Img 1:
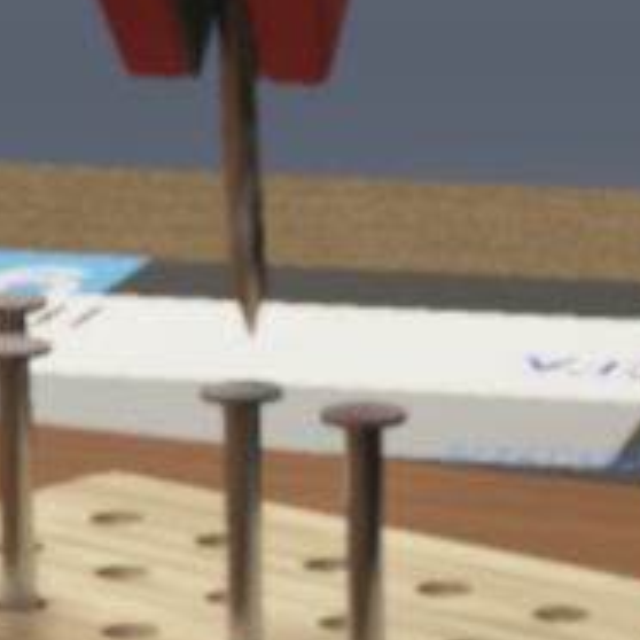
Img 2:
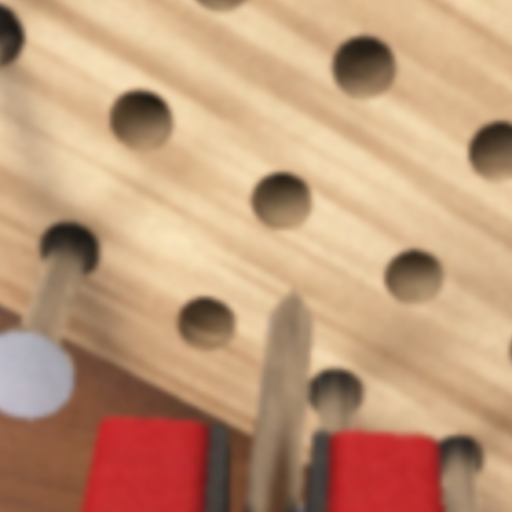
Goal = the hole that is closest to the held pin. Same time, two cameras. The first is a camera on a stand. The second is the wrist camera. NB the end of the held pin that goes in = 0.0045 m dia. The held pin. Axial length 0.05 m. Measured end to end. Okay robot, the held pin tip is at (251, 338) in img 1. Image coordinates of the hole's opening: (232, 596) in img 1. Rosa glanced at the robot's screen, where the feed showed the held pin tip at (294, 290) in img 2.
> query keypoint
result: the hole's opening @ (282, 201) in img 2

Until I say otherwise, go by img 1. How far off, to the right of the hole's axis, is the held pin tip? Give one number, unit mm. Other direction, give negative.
3
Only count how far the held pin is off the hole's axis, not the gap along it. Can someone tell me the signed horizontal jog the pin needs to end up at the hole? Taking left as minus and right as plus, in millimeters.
-3 mm
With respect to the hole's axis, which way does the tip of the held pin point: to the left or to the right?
Right
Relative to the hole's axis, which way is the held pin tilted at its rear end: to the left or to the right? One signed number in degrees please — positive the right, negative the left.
-2
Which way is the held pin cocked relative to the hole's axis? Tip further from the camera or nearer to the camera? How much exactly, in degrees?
Further, 3°
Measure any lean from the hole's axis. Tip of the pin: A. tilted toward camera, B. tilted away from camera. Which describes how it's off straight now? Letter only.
B
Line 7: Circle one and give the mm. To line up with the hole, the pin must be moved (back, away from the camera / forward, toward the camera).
Forward, toward the camera, 3 mm
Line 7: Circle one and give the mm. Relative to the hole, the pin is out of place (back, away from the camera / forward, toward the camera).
Back, away from the camera, 3 mm
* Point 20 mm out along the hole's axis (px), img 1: (230, 440)
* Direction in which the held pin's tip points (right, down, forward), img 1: [0.01, 0.96, 0.28]
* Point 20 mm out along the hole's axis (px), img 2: (276, 269)
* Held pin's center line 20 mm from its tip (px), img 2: (283, 392)
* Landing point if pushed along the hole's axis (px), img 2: (300, 176)
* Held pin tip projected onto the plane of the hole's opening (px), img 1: (255, 590)
